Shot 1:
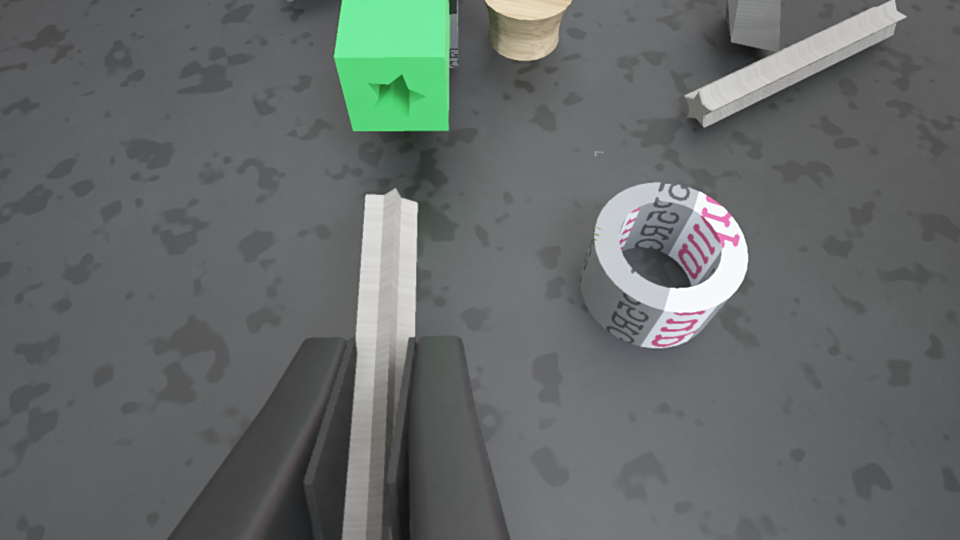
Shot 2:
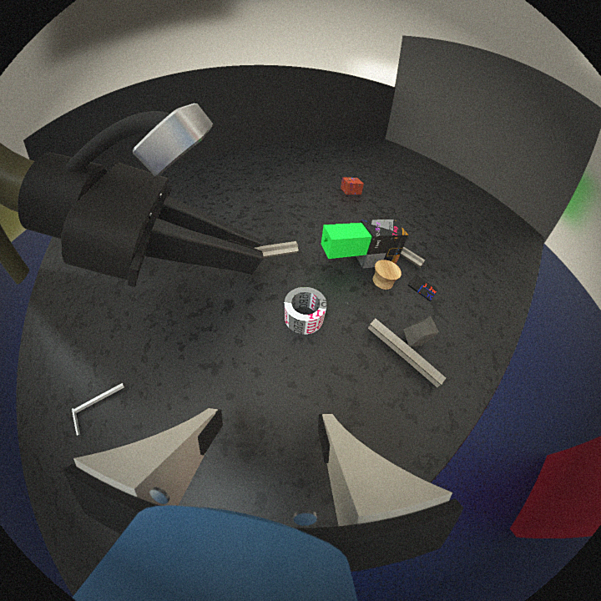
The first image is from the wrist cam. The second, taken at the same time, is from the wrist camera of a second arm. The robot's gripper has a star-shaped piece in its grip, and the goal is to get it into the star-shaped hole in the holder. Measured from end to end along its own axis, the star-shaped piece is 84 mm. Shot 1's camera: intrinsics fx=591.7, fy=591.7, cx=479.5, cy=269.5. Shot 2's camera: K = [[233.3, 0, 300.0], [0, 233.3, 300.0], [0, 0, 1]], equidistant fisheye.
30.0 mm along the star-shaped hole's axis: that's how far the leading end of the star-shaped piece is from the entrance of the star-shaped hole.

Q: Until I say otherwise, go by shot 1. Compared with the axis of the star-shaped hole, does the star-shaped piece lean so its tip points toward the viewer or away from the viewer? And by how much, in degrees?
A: toward, 0.9°
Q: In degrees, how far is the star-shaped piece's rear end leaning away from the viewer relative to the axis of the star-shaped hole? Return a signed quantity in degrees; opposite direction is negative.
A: 0.9
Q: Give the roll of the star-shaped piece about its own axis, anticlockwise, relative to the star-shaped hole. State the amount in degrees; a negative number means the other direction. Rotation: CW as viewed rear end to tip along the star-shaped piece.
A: 0.0
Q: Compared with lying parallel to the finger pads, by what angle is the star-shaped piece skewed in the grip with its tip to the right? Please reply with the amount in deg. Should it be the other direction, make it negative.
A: -0.8
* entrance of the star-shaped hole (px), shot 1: (395, 96)
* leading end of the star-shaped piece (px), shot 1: (390, 202)
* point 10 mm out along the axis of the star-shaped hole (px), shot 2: (316, 242)
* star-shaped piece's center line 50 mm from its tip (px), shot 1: (380, 423)
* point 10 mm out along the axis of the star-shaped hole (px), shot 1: (393, 127)
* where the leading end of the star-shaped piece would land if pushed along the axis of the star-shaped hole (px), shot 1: (396, 104)
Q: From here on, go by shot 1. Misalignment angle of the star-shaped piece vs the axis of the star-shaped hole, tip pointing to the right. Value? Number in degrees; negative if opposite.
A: -0.9
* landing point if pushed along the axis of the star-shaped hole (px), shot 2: (325, 243)
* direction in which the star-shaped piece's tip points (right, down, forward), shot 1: [-0.03, -0.88, 0.47]
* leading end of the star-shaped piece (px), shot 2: (297, 247)
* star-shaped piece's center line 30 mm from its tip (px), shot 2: (267, 251)
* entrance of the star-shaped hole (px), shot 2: (326, 241)
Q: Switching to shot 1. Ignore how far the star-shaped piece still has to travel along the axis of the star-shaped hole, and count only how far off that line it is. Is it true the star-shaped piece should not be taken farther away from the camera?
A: Yes
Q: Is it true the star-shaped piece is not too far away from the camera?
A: No
